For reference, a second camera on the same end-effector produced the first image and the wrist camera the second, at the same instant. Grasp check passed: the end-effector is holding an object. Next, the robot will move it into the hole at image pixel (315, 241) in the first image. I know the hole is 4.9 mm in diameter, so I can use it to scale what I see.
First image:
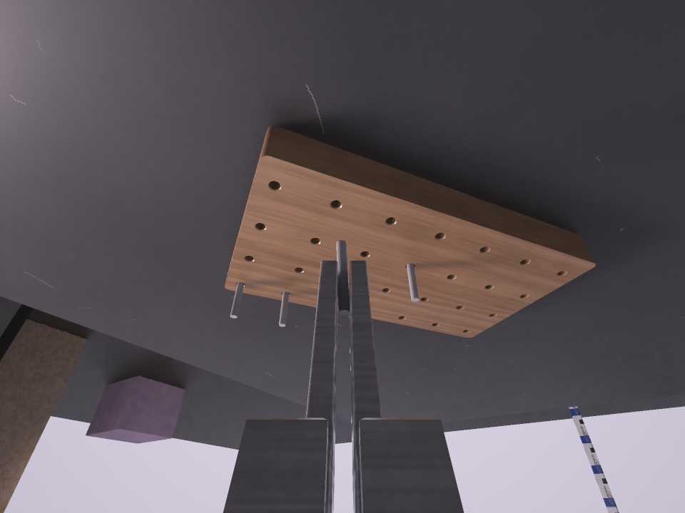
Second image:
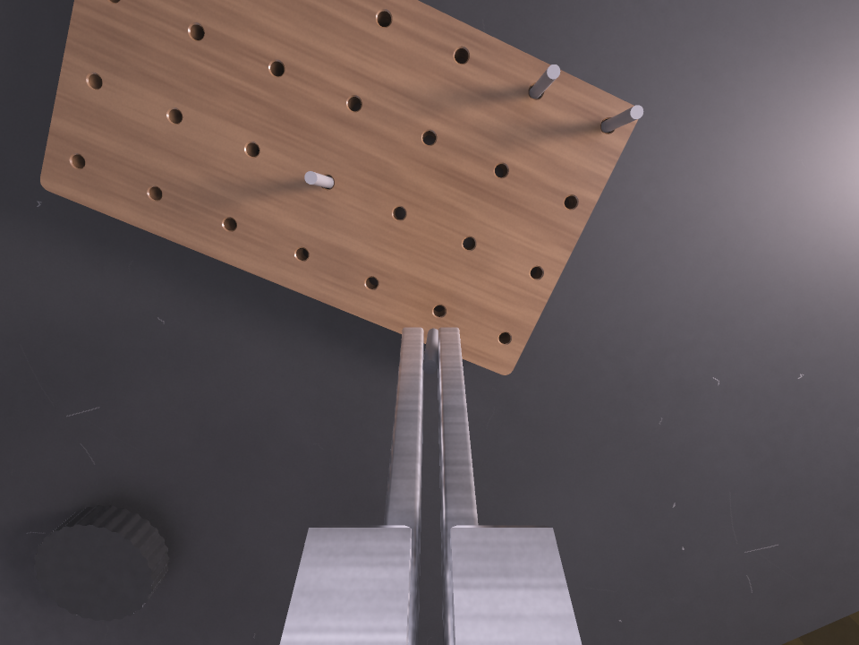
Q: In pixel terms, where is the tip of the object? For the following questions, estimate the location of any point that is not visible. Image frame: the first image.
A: (341, 243)
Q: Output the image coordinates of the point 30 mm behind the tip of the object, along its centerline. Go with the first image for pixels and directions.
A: (344, 307)
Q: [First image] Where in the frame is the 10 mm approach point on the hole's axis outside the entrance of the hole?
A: (314, 256)
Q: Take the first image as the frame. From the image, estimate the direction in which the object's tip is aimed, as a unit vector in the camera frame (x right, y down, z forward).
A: [-0.04, -0.79, 0.61]
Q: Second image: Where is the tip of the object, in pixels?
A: (433, 334)
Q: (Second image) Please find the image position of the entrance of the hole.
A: (469, 243)
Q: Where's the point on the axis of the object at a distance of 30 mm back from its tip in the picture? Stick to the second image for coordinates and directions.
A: (430, 364)
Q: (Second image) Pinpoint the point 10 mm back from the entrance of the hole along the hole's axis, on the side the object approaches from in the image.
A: (471, 245)
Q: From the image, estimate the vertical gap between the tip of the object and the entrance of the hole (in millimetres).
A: 25.0 mm
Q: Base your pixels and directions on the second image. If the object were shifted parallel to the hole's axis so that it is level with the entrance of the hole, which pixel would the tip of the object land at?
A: (433, 316)
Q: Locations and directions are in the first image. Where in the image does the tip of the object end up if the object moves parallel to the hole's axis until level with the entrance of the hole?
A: (341, 201)
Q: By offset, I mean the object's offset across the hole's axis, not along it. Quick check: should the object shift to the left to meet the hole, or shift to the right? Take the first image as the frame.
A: It should shift to the left.
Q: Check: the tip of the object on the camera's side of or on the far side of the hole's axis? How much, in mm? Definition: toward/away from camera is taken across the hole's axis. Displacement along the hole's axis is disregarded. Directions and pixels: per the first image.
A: camera's side, 29.8 mm
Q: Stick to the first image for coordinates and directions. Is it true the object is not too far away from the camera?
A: Yes
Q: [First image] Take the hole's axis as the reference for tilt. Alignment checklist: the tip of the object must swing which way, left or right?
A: right
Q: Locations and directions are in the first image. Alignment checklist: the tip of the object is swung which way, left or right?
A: left
